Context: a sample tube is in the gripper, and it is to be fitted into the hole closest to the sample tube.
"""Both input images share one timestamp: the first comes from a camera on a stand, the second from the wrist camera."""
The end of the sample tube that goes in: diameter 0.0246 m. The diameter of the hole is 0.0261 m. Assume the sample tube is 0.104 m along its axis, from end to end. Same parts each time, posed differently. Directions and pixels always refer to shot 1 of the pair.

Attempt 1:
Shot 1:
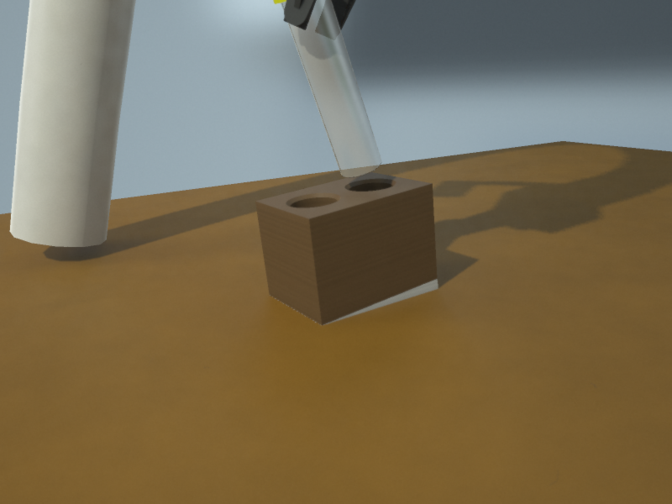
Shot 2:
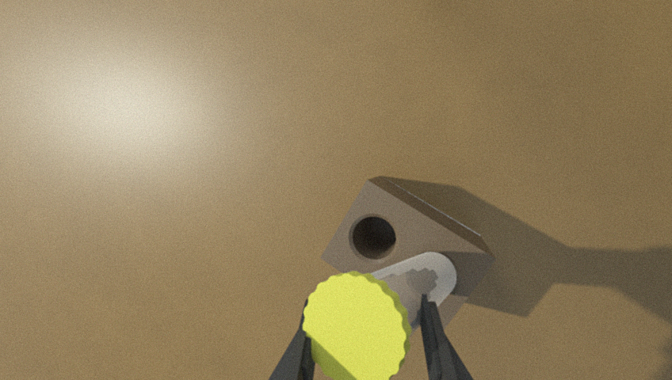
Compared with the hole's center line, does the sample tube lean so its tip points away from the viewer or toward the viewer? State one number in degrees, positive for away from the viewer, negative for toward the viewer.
9

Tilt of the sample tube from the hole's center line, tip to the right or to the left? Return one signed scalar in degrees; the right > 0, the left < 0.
13

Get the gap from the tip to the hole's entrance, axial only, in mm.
9.4

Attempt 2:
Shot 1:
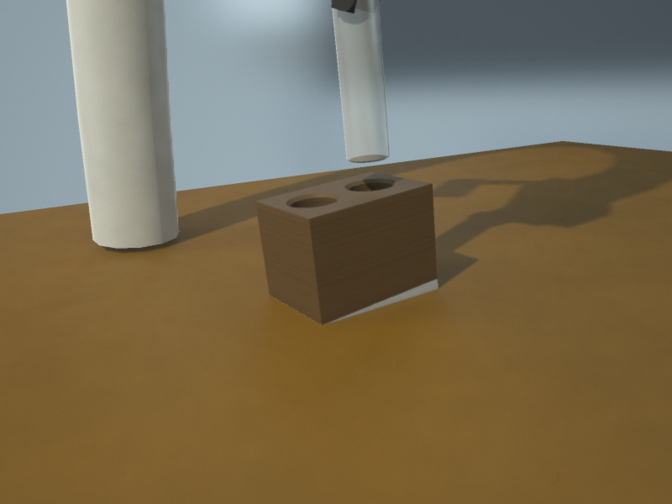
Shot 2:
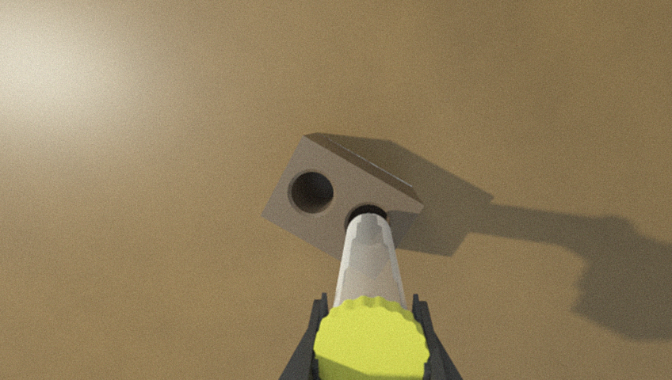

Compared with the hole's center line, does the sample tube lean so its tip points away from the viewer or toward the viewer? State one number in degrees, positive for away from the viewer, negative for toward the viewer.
0

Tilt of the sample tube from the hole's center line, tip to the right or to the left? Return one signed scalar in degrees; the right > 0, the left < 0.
0

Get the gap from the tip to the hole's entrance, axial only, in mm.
15.3

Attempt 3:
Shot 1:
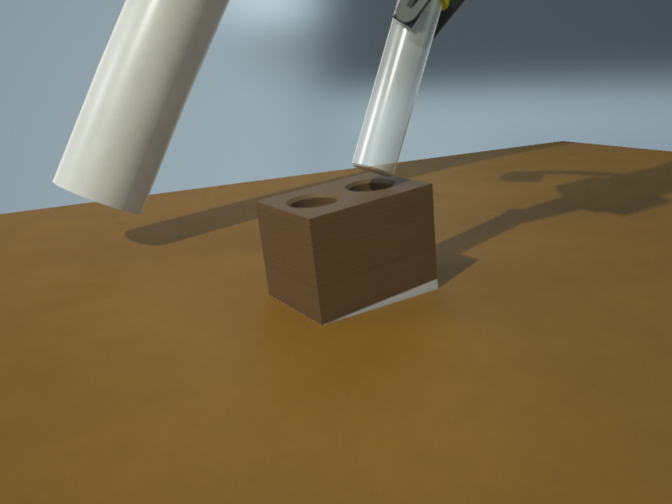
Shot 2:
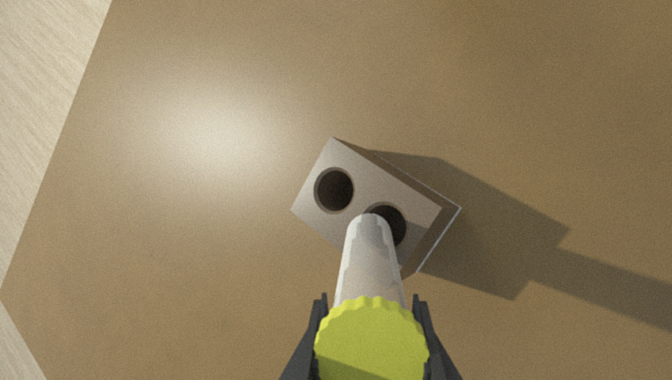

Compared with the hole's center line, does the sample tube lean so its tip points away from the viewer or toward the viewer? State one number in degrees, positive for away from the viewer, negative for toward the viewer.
-18

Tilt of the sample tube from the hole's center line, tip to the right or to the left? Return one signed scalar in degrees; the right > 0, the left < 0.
-21

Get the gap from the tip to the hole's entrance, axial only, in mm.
9.3

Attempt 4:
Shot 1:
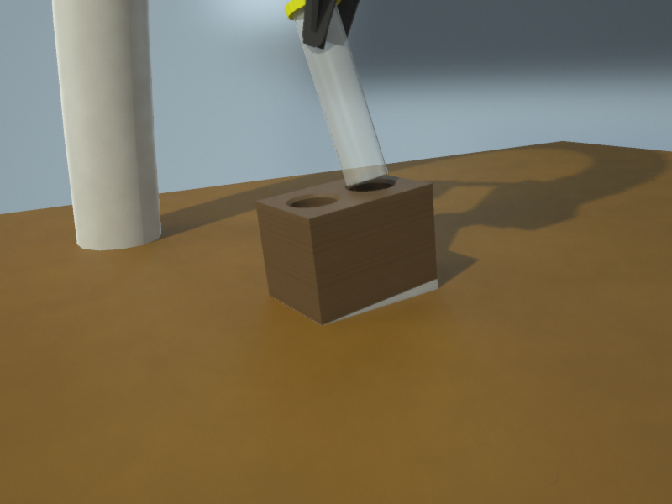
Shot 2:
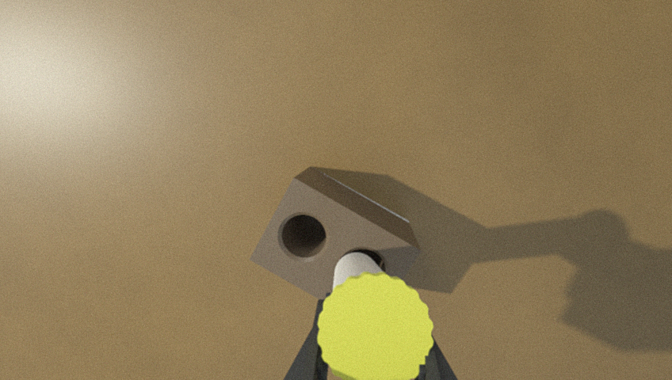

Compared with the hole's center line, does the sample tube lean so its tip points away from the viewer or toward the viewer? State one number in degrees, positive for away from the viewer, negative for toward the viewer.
-11

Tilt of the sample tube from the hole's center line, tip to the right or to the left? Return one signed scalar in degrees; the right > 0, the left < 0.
13

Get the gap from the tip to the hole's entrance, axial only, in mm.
3.3

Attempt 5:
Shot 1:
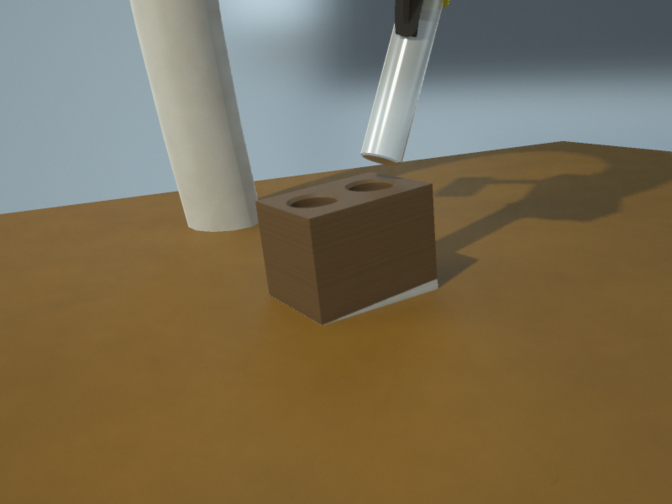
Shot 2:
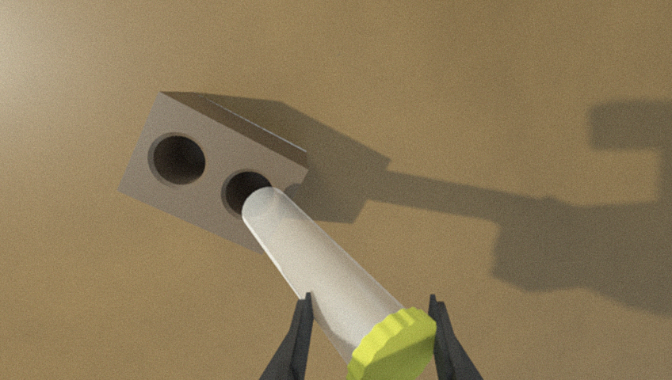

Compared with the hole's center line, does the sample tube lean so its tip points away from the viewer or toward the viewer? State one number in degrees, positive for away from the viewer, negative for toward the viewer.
-21

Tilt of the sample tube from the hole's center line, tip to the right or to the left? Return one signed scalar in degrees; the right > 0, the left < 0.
-19

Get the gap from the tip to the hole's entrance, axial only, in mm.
12.1
